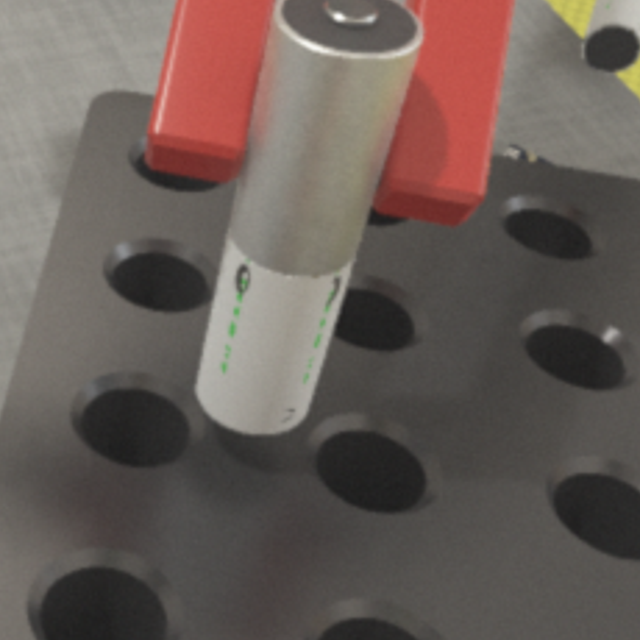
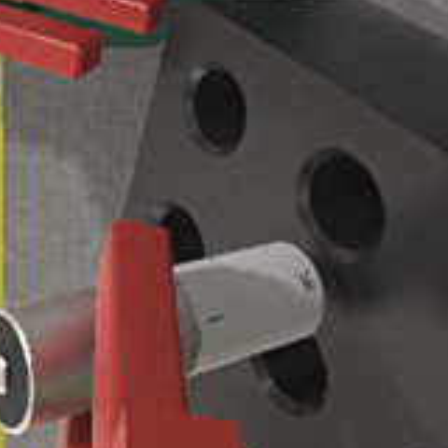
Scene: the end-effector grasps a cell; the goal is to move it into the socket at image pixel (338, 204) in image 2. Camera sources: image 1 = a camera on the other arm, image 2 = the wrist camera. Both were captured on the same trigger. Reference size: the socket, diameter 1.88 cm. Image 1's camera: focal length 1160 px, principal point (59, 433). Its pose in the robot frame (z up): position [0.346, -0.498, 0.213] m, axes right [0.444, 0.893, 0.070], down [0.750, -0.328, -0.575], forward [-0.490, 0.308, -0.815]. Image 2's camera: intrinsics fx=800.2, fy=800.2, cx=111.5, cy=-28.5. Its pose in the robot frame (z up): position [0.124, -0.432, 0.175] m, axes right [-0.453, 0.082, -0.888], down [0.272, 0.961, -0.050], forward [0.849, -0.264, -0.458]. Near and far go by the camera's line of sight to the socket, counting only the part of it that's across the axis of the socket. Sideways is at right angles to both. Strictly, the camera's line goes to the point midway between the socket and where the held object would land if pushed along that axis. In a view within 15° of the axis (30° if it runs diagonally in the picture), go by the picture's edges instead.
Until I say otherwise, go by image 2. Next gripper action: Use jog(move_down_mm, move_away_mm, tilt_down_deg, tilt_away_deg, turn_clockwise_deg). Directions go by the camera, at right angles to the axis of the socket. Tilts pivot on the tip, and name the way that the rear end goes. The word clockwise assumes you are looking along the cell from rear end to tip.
jog(-12.4, -12.3, 2, 1, 0)
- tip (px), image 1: (252, 395)
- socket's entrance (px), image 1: (137, 418)
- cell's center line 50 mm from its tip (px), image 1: (321, 125)
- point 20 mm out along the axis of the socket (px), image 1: (156, 328)
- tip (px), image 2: (289, 288)
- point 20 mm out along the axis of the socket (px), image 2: (269, 223)
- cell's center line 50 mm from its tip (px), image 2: (82, 347)
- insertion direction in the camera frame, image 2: [0.81, 0.00, 0.58]
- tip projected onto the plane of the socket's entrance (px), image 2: (318, 278)
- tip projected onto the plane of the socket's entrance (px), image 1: (240, 432)
